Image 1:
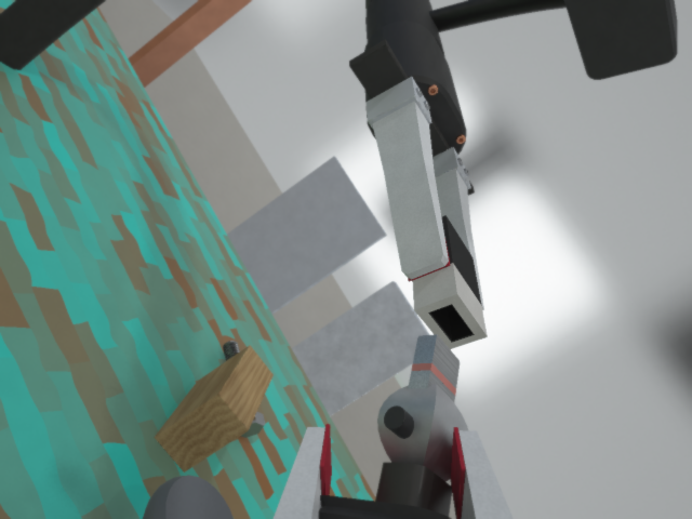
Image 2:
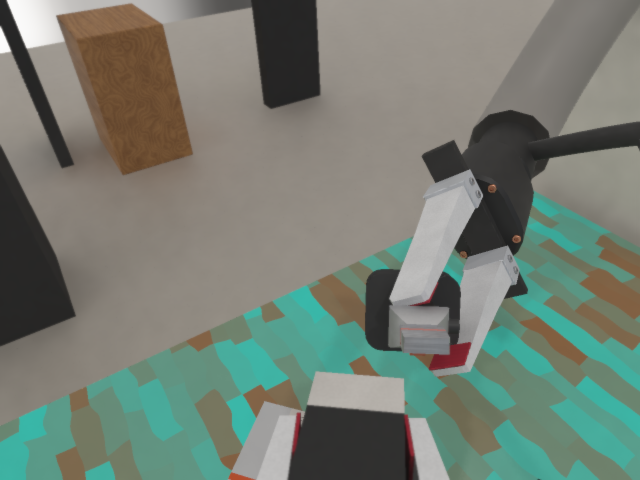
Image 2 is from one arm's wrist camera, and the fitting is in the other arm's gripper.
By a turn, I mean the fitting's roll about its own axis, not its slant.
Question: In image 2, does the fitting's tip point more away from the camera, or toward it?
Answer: toward
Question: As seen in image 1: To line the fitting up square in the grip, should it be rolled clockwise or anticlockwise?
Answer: clockwise
